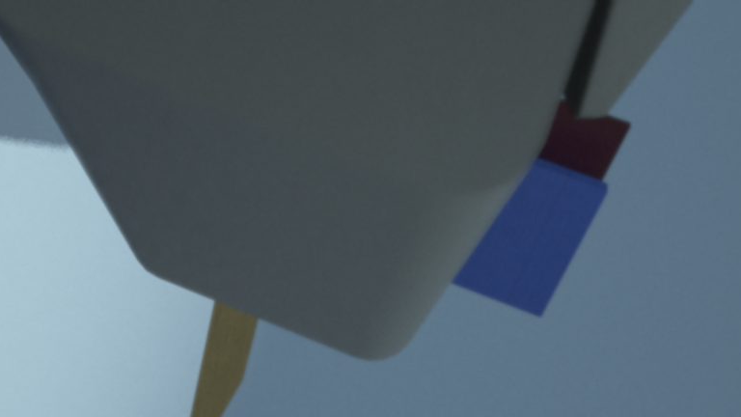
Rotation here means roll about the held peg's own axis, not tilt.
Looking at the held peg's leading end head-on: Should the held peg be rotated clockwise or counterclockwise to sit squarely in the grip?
clockwise
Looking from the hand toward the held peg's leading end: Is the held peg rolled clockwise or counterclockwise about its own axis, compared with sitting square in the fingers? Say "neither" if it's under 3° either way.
clockwise
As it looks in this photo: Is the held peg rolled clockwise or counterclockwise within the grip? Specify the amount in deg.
clockwise, 22°
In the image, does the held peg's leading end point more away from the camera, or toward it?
away
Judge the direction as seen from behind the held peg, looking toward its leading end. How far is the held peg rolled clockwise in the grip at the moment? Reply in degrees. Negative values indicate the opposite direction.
22
